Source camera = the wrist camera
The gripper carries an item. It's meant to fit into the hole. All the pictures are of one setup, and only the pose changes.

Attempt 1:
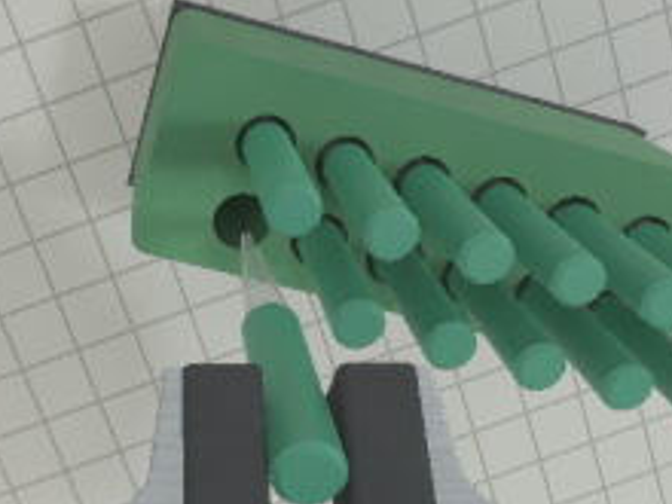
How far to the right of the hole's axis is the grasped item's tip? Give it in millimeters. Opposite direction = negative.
0
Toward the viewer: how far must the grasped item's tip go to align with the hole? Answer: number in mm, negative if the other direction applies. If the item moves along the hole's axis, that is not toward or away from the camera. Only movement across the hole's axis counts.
0
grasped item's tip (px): (246, 236)
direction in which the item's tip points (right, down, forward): [-0.05, -0.37, 0.93]

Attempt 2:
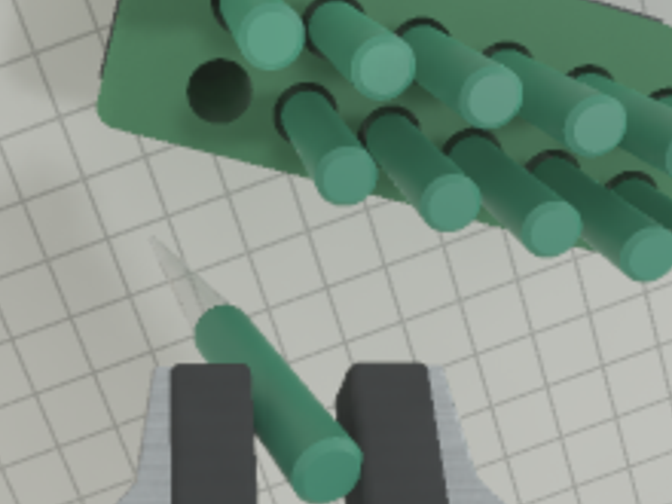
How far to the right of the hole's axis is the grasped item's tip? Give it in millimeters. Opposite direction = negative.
-15
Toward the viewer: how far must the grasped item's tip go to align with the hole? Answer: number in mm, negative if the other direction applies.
25
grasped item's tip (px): (152, 240)
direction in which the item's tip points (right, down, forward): [-0.30, -0.36, 0.89]

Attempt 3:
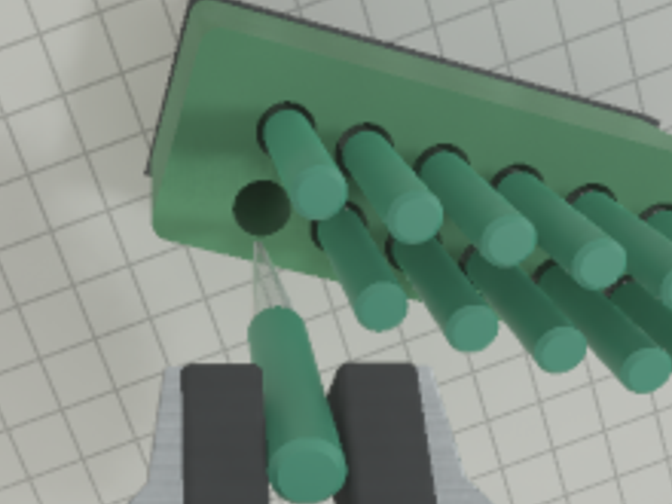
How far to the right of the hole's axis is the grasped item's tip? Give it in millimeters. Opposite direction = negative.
-3
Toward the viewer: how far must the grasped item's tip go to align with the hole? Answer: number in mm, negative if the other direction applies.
3
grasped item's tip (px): (257, 244)
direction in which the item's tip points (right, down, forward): [-0.02, -0.35, 0.94]

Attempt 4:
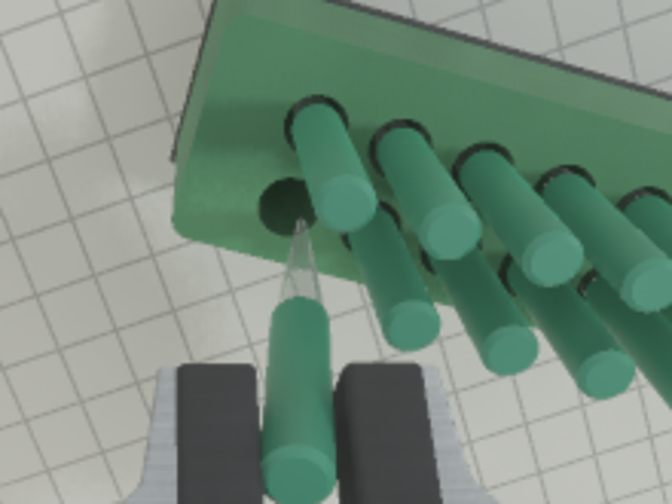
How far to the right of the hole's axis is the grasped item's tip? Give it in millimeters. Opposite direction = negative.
2
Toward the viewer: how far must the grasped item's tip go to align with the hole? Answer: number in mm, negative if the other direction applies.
3
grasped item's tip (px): (301, 222)
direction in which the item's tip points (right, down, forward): [0.10, -0.41, 0.91]

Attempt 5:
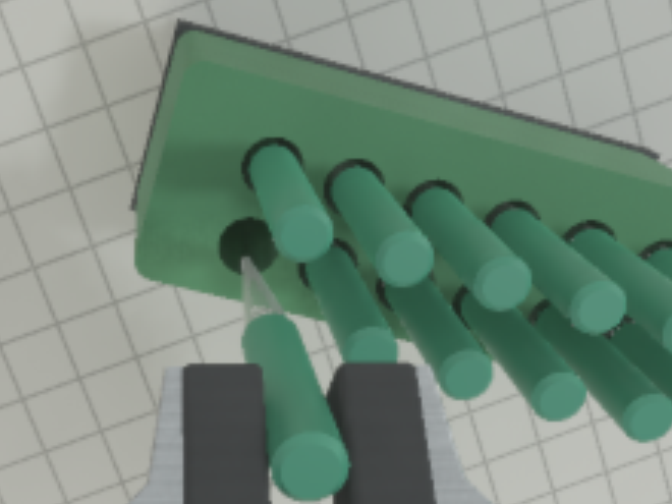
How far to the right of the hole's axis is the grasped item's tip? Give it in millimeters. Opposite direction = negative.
-1
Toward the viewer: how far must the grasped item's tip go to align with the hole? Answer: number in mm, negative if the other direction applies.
2
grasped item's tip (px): (246, 260)
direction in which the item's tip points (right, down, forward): [-0.05, -0.30, 0.95]
